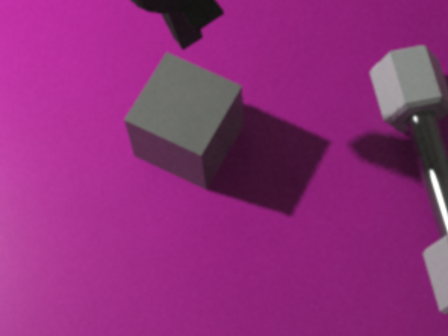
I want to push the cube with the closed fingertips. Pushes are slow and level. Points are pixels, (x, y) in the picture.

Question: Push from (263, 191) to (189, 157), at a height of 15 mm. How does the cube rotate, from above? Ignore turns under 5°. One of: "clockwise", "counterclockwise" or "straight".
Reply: clockwise
